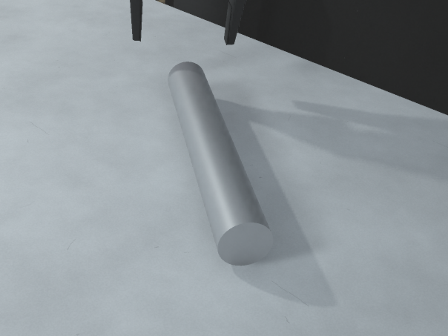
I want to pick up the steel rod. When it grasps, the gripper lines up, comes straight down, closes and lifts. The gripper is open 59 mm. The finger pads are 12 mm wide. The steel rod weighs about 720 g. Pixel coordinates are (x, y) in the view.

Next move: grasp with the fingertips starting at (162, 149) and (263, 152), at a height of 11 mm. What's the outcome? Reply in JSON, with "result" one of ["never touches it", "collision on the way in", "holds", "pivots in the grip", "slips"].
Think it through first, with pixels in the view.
Way in: clear.
The fingers overlap it by 15 mm from their tips.
Width at the pads: 27 mm
Once gripped, the pads press on it head-on.
Weight: about 720 g
Center of mass: (209, 144), 4 mm horizontally from the middle of where it's gripped
The pads can hold that.
Answer: {"result": "holds"}
